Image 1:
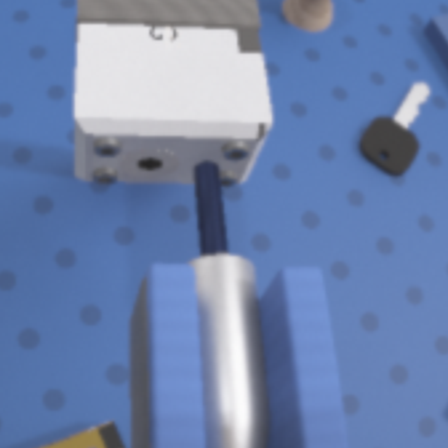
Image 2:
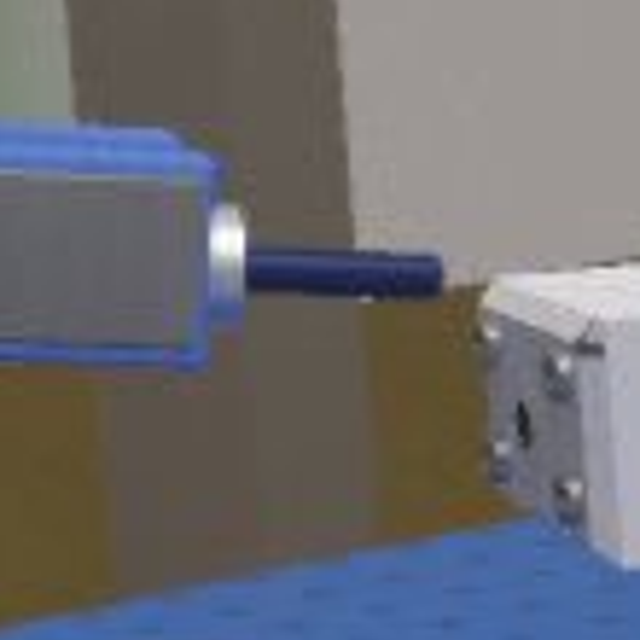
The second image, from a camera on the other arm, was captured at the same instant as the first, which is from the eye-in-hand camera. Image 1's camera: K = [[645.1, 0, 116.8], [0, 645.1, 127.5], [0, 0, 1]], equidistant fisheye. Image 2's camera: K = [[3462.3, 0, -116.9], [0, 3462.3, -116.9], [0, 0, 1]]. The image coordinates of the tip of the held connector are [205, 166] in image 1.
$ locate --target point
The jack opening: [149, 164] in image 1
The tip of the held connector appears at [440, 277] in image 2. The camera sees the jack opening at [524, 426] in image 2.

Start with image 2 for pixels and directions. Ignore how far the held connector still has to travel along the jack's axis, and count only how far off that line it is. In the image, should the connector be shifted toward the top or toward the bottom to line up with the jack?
Toward the bottom
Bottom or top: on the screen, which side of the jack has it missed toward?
top
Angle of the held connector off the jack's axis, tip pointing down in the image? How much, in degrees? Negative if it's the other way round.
8
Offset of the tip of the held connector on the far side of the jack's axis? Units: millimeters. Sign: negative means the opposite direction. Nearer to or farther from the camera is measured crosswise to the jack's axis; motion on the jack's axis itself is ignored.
-9.1
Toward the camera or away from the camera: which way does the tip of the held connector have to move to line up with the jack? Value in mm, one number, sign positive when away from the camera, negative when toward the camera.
9.1
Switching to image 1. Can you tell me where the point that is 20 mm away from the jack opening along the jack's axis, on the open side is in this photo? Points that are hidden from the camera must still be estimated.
[152, 272]
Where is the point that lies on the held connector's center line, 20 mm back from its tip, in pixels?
[217, 286]
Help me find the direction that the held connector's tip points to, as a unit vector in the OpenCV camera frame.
[0.00, -0.77, 0.64]
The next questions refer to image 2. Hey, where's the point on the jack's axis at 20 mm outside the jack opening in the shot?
[299, 448]
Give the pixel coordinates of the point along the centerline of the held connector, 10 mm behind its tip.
[325, 272]
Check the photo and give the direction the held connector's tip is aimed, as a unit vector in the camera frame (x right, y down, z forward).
[0.99, 0.05, 0.10]
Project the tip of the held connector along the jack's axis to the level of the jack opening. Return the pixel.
[533, 268]
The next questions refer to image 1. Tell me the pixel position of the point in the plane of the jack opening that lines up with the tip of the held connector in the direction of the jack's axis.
[202, 120]
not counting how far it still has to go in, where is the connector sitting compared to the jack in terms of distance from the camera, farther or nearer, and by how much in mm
nearer, 13.4 mm
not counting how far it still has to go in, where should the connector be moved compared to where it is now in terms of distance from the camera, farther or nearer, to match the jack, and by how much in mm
farther, 13.4 mm
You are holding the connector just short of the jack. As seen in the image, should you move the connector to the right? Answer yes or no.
No
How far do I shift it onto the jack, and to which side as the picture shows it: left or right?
9.0 mm to the left
